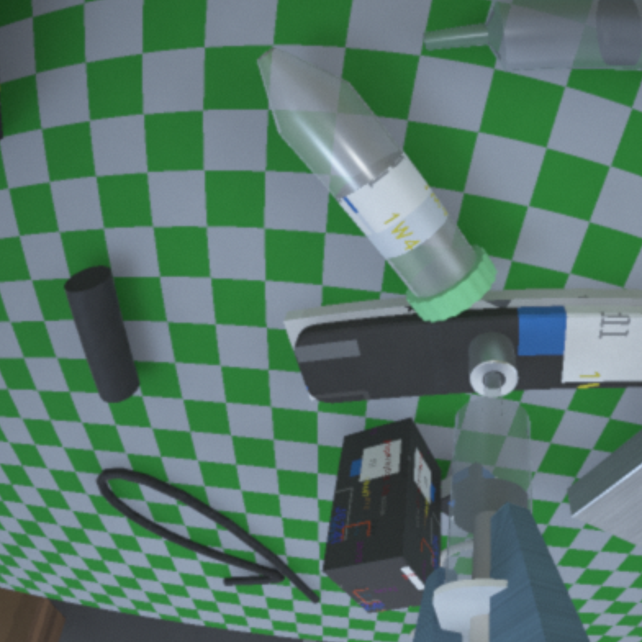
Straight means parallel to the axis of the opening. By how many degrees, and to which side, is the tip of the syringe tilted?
4° to the right

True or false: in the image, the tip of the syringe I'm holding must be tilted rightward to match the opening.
False

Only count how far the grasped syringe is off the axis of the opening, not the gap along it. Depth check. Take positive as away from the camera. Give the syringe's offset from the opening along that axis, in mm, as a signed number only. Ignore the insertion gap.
-1.5

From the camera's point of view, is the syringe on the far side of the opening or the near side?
The near side

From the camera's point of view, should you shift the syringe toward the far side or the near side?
The far side

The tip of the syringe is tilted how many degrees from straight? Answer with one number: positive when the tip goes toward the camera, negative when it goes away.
+6°

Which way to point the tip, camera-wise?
Away from the camera.
